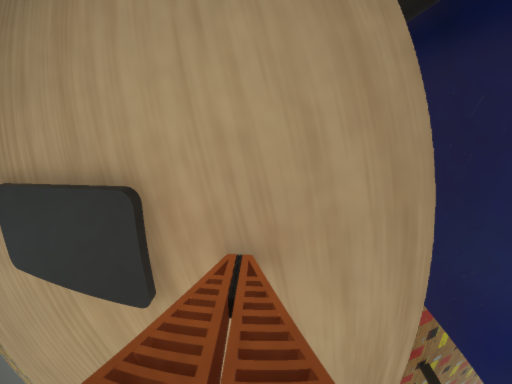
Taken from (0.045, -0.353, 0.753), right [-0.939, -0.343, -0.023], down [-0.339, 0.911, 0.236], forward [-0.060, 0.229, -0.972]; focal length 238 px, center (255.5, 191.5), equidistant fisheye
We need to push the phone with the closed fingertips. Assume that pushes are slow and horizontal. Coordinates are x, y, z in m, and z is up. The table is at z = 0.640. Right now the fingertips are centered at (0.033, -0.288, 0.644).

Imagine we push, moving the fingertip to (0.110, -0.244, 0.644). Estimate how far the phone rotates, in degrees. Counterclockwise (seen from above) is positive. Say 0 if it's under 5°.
-6
